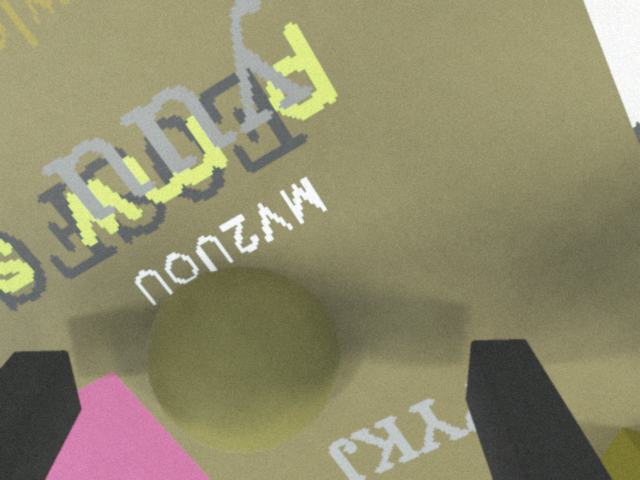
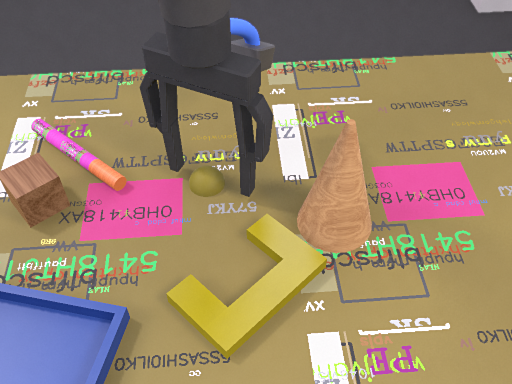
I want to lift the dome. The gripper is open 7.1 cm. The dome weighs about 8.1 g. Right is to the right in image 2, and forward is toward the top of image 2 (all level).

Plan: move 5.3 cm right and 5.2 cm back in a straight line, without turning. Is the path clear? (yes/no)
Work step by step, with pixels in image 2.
Path of the gripper's tip: (211, 178) to (264, 218)
Height above the table: 0.9 cm to 0.9 cm
After 1.5 cm, a finger hits the dome at (192, 173).
Answer: no
